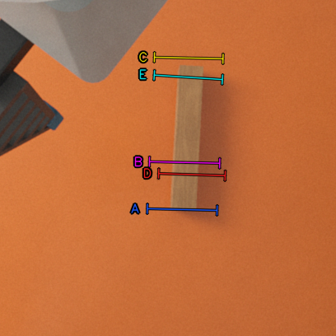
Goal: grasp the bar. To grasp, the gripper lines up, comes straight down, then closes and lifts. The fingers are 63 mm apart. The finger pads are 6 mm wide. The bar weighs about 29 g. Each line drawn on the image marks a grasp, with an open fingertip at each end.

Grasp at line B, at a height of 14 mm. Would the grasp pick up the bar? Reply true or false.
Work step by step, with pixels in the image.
Open fingertips: (149, 161) and (219, 163)
Way in: clear.
The fingers overlap it by 4 mm from their tips.
Width at the pads: 21 mm
Once gripped, the pads press on it head-on.
Weight: about 29 g
Center of mass: (186, 138), 23 mm horizontally from the middle of where it's gripped
The pads can hold that.
Answer: true
